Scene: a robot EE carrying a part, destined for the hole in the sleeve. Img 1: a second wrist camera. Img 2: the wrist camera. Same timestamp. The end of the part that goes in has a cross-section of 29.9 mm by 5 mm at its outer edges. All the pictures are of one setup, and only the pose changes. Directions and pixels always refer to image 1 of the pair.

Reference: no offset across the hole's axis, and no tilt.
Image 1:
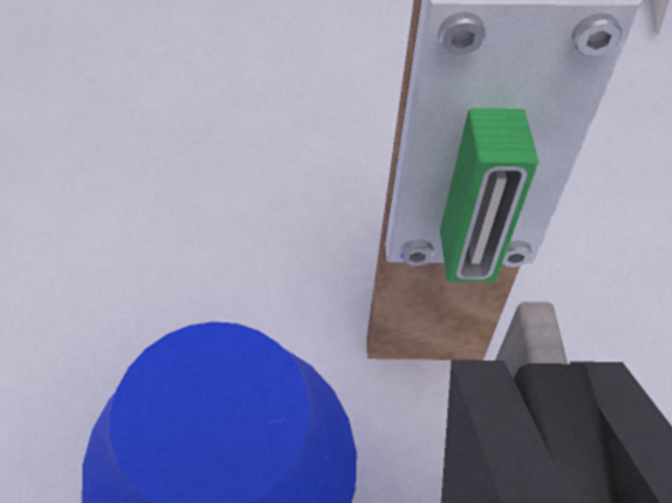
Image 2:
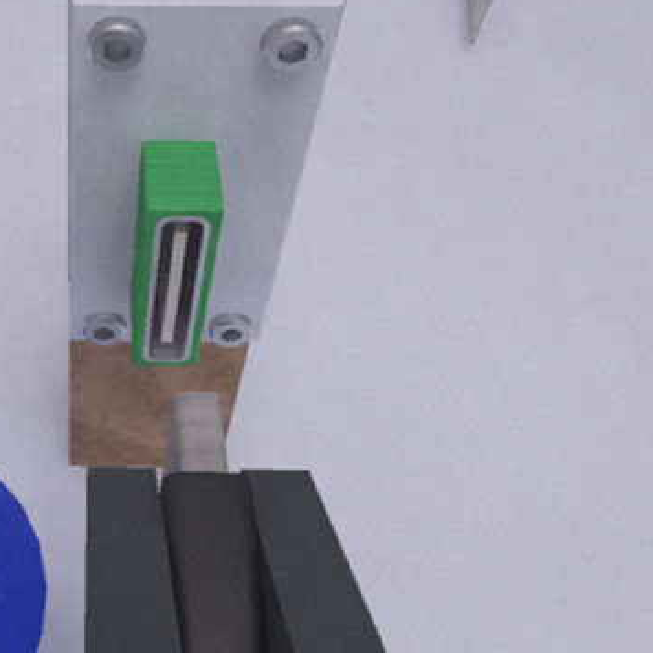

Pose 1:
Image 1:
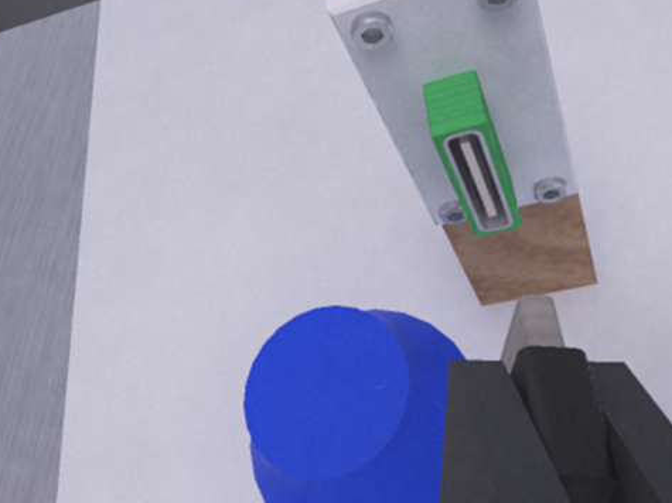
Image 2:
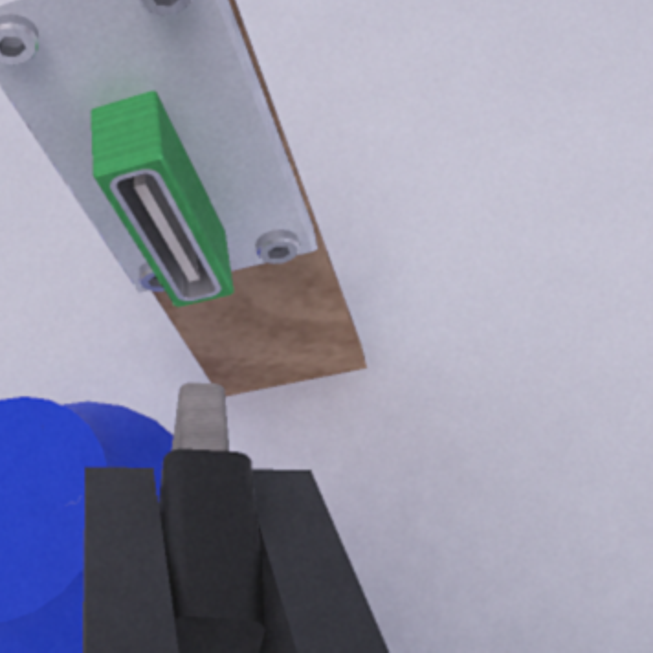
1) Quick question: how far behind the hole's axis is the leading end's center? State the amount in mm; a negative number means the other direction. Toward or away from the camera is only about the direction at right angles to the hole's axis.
-0.1
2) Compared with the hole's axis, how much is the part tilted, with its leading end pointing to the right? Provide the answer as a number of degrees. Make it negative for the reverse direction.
0
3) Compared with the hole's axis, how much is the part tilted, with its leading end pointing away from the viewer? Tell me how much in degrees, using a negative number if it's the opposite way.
13
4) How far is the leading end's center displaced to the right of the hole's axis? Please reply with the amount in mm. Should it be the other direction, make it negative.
0.0
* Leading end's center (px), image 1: (516, 358)
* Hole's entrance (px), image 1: (480, 185)
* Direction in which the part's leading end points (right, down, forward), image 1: [0.06, -0.64, 0.77]

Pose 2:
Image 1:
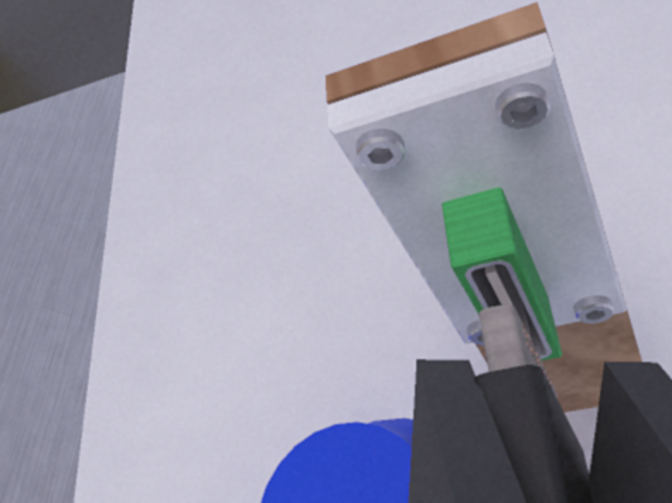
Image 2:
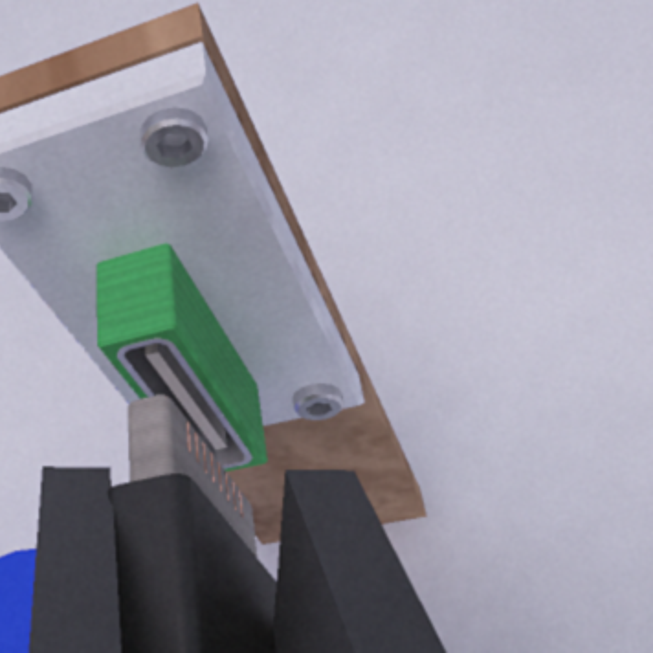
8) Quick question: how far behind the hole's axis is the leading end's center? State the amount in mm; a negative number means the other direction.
-0.1
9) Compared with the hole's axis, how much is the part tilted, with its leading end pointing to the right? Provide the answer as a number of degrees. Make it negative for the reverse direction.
0
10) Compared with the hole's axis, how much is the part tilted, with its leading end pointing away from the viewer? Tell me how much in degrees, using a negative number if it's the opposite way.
0
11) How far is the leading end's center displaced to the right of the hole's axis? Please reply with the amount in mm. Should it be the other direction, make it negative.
0.1
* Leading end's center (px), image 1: (519, 353)
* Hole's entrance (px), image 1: (511, 316)
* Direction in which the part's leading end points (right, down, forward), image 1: [0.01, -0.75, 0.67]

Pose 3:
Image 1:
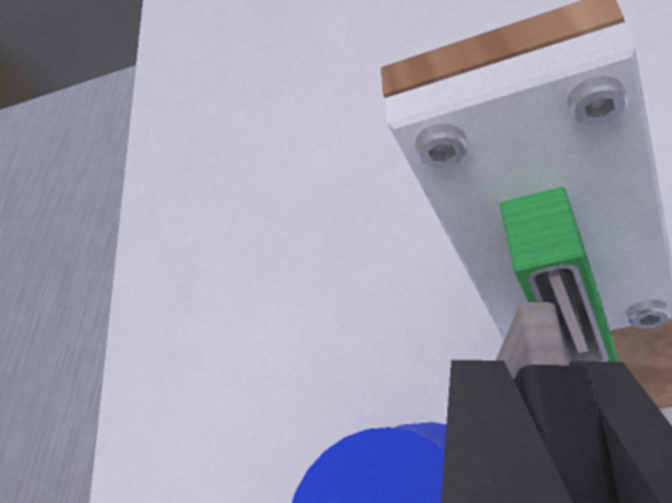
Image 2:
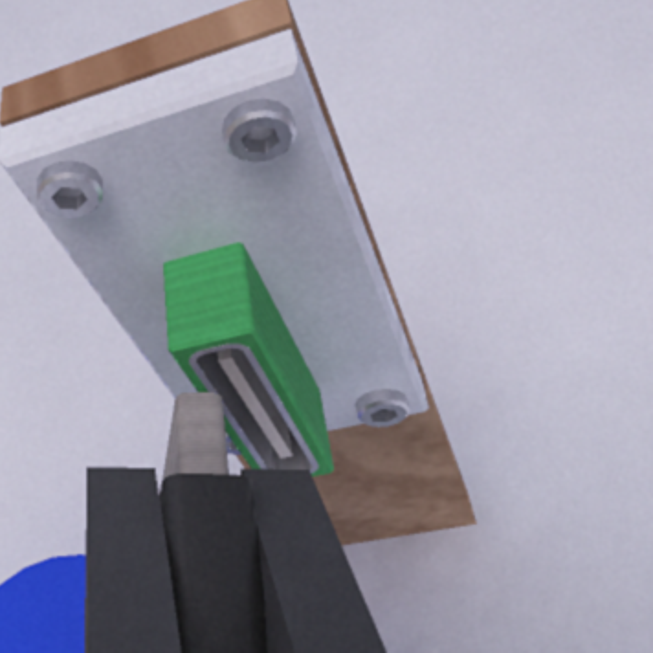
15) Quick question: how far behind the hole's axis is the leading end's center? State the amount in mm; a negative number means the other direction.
1.3
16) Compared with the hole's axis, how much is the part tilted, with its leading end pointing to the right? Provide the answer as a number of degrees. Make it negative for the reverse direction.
0
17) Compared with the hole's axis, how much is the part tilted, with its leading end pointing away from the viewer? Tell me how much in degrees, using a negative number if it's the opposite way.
0
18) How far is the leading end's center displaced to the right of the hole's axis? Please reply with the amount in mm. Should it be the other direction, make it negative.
-9.0
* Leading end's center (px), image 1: (514, 352)
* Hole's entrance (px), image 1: (571, 321)
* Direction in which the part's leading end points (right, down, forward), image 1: [0.02, -0.75, 0.66]
